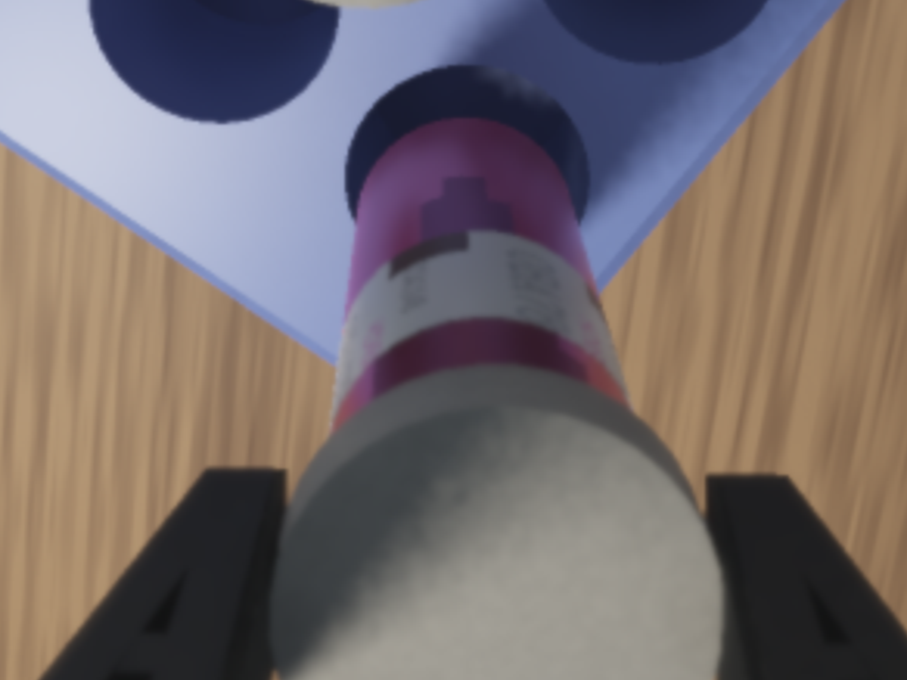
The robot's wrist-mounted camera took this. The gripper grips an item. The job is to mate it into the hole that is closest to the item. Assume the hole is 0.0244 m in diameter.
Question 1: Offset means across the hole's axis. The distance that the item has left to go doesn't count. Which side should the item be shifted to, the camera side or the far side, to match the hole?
The camera side, 1.7 mm.

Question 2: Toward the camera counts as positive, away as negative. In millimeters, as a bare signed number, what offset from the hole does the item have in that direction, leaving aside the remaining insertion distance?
-1.7

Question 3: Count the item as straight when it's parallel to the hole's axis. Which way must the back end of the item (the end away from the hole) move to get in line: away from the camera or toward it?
Away from the camera

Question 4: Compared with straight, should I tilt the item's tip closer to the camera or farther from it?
Closer to the camera.

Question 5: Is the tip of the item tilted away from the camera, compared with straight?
Yes

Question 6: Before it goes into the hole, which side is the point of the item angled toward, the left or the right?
It's angled toward the left.

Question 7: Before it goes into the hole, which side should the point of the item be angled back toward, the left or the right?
It should be angled back toward the right.

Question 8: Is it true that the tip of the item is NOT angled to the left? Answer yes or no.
no
